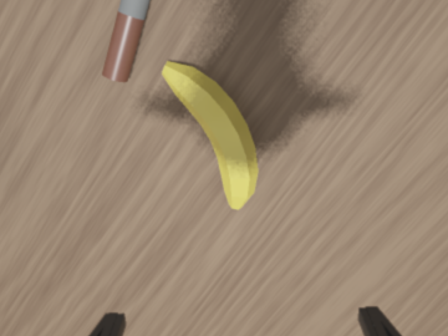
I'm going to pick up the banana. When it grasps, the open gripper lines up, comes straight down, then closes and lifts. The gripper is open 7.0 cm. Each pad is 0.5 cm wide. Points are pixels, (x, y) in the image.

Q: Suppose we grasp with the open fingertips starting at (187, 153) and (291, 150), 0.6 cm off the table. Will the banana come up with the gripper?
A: Yes
